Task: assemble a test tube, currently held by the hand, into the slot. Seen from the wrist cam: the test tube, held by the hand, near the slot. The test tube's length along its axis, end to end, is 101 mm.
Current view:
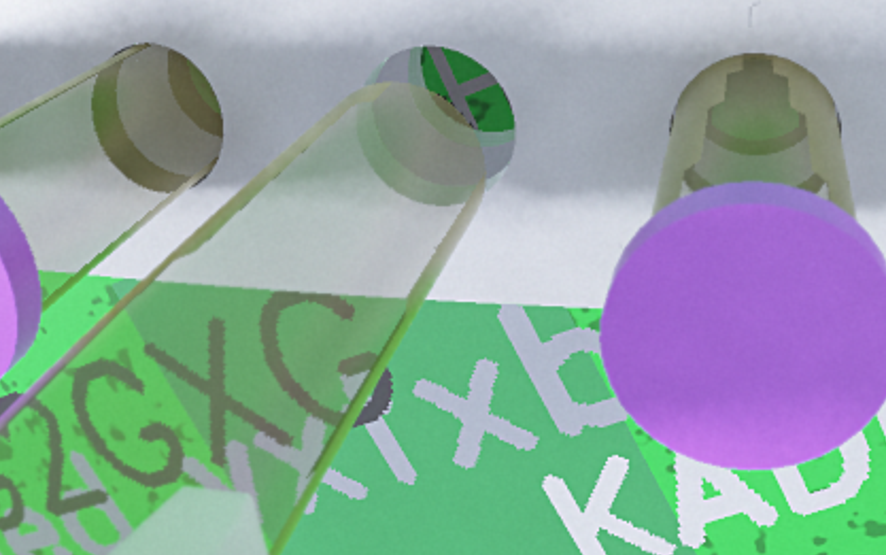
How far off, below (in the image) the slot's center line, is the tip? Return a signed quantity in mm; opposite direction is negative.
0.0
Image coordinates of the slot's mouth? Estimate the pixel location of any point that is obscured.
(434, 127)
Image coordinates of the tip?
(402, 165)
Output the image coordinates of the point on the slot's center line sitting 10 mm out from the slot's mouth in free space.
(413, 152)
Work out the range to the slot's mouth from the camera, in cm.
15.6 cm
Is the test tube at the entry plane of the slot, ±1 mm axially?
No
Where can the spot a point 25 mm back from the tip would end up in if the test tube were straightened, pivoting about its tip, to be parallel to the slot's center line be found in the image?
(333, 248)
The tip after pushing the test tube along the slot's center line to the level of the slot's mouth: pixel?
(434, 127)
